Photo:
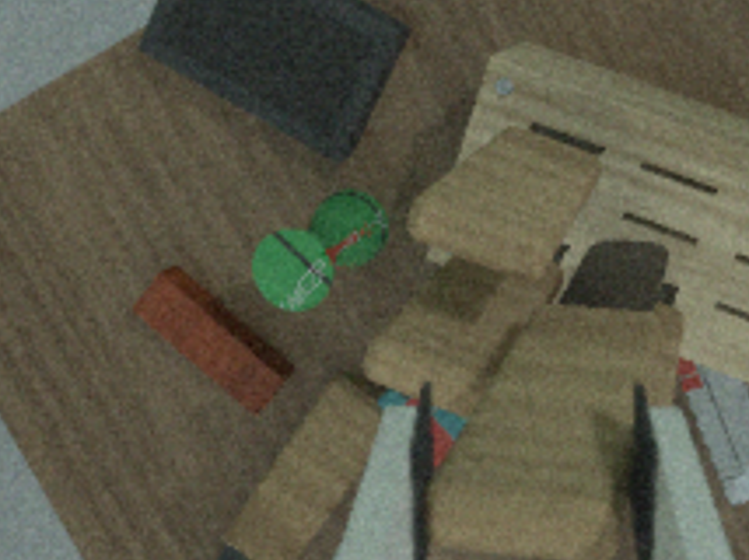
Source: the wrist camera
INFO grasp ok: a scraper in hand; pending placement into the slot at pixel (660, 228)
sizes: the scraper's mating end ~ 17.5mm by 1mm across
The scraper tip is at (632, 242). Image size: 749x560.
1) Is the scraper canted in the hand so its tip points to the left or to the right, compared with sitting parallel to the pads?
Right

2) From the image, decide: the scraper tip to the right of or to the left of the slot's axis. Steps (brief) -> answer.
Tip at (632, 242), slot at (660, 228)
Gap along the axis ≈ 14.6 mm
Pushed straight in, it lands at (638, 226)
Its miss has a component of 21.2 px to the left
Scale that way ≈ 4.28 px/mm
Offset = 21.2 / 4.28 = 5.0 mm
Answer: Left

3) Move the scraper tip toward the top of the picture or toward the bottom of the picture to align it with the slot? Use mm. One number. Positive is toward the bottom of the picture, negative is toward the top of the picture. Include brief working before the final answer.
Tip at (632, 242), slot at (660, 228)
Gap along the axis ≈ 14.6 mm
Pushed straight in, it lands at (638, 226)
Its miss has a component of 1.5 px toward the top of the picture
Scale that way ≈ 4.13 px/mm
Offset = 1.5 / 4.13 = 0.4 mm
Answer: +0.4

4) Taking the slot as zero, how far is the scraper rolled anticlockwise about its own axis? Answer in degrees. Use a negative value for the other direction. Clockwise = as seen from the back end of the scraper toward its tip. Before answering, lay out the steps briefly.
Across its tip, its midline runs from (608, 240) to (658, 243)
Matched to the slot, that would run from (609, 233) to (656, 250)
So it's rolled about 18° anticlockwise
Answer: +18
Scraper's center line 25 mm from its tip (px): (619, 273)
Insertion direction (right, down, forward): [0.20, -0.20, 0.96]
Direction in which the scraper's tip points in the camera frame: [0.21, -0.19, 0.96]
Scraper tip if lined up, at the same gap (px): (655, 244)
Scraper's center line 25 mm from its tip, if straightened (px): (621, 274)
